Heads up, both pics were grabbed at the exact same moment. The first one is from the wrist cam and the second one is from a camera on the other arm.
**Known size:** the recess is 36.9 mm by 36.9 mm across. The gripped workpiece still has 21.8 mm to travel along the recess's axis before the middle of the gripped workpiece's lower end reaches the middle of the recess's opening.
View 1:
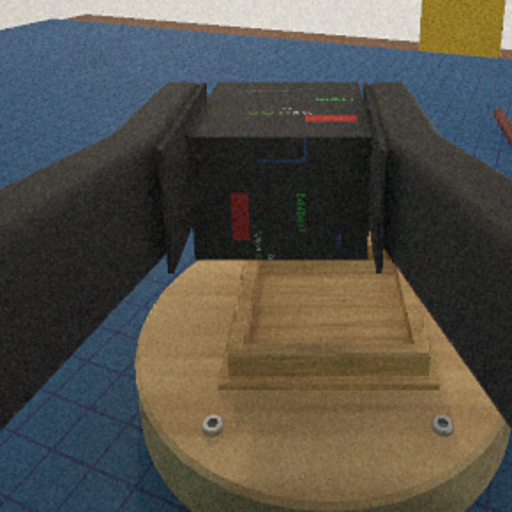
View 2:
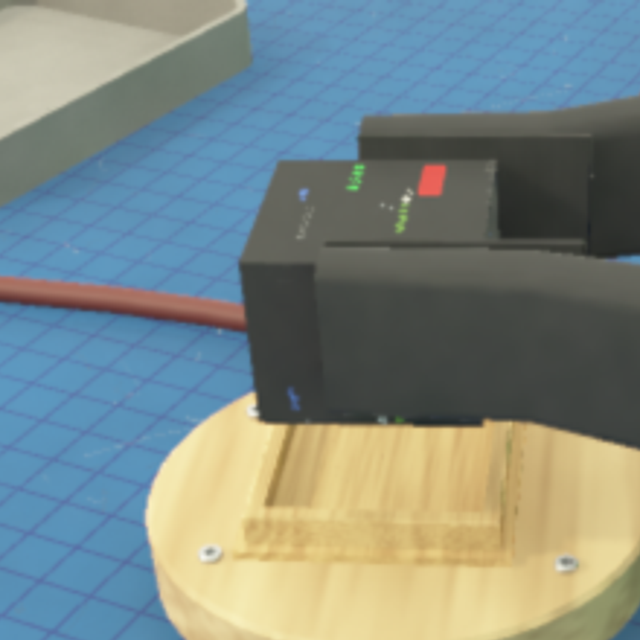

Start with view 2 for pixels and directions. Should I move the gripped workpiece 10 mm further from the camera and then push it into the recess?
Yes. It's already straight, so go ahead.
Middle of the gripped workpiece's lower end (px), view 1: (286, 215)
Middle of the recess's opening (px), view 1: (327, 288)
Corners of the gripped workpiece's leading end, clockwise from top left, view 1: (223, 180), (356, 180), (367, 260), (195, 260)
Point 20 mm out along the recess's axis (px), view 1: (327, 217)
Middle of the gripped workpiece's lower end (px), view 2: (383, 367)
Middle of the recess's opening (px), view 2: (385, 448)
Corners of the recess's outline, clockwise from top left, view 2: (297, 390), (498, 394), (483, 512), (262, 507)
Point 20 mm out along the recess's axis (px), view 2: (378, 346)
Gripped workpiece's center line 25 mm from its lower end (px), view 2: (374, 222)
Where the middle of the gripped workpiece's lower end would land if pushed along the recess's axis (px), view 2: (391, 480)
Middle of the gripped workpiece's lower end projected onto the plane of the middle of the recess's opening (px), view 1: (287, 294)
